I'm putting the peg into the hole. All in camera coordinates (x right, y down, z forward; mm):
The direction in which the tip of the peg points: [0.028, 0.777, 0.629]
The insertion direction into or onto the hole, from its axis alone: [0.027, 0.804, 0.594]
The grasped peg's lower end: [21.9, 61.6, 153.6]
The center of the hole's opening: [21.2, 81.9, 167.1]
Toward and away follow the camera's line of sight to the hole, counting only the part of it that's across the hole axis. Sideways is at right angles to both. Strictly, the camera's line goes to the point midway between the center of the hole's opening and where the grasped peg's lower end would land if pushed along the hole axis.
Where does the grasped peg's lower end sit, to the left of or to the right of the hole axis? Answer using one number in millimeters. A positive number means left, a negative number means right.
-1.1
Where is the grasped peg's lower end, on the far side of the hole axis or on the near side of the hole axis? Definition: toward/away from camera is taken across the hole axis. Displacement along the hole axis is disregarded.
Far side
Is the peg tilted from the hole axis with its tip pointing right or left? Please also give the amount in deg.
0 deg
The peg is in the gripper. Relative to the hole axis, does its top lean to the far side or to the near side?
Near side
